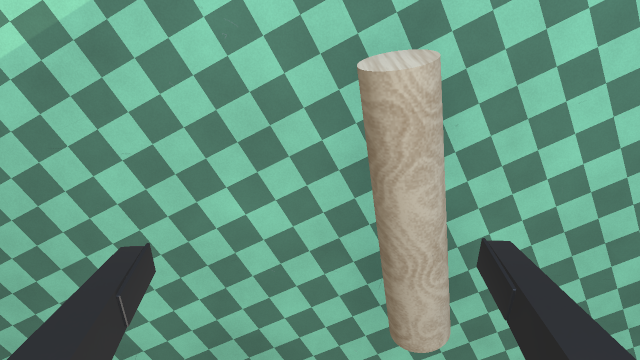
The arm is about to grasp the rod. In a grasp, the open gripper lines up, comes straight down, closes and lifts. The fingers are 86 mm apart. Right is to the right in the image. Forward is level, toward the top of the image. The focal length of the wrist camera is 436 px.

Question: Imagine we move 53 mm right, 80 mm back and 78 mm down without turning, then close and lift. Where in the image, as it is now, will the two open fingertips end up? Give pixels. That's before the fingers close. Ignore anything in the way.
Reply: [334, 288] and [503, 285]

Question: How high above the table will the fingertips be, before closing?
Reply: 41 mm

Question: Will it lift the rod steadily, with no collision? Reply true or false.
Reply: false
